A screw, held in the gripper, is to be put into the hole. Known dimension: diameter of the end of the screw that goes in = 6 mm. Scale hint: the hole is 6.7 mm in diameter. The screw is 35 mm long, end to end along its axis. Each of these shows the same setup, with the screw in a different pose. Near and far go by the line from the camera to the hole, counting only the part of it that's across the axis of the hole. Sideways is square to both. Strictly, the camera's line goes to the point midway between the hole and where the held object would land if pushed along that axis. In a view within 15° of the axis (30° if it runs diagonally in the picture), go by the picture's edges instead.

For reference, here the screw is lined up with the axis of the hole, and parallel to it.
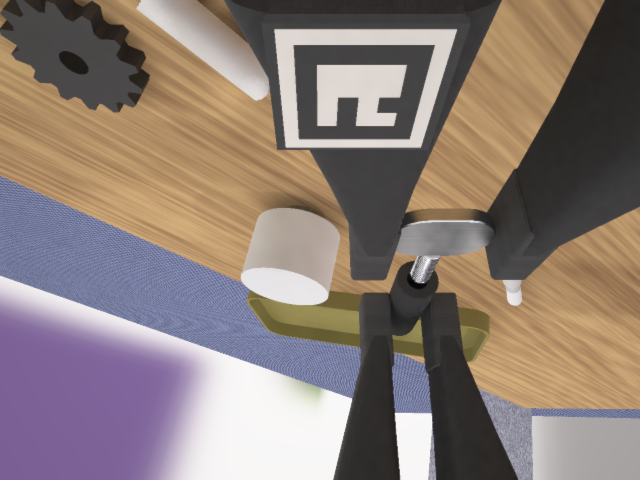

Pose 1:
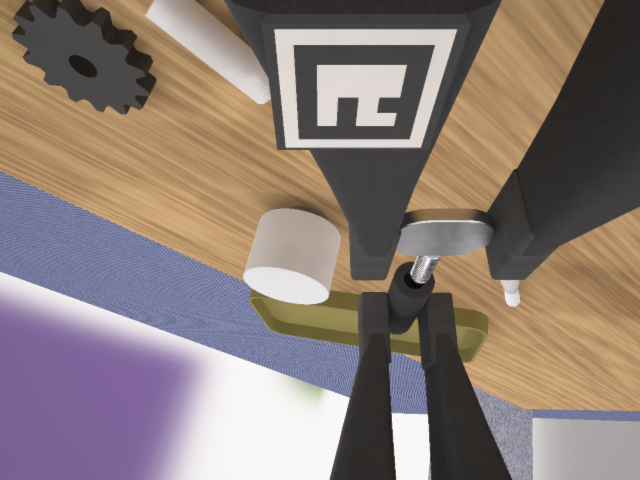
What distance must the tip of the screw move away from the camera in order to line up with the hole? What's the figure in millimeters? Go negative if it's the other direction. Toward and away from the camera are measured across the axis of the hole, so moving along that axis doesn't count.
+2

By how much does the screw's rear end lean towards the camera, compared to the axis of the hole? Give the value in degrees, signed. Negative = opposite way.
0

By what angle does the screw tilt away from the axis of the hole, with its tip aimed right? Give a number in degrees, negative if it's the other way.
0

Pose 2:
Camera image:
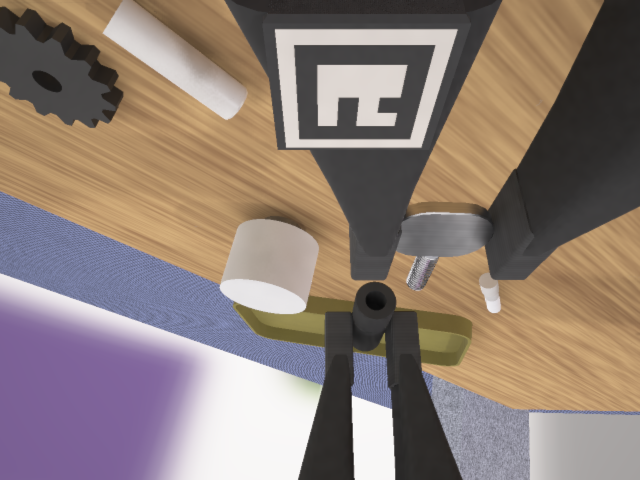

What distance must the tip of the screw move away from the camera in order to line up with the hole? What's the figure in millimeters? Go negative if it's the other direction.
-7

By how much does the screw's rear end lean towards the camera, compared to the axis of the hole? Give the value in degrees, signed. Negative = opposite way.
-9

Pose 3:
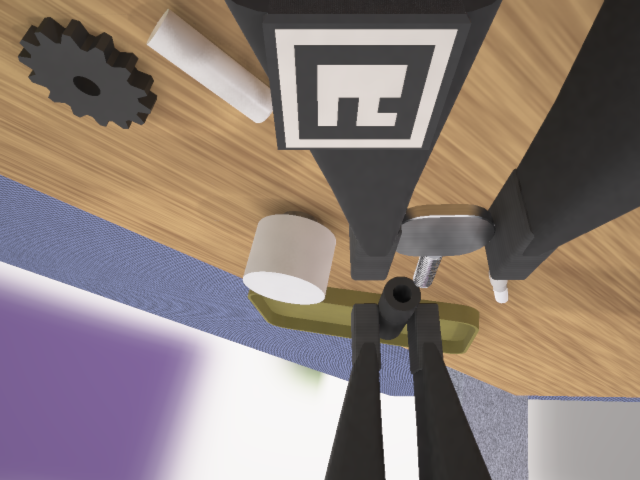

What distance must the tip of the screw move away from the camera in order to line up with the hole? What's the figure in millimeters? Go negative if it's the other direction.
+1

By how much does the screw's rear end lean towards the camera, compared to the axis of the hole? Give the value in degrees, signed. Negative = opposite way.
-5

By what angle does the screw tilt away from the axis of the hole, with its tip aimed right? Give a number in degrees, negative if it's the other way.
+5
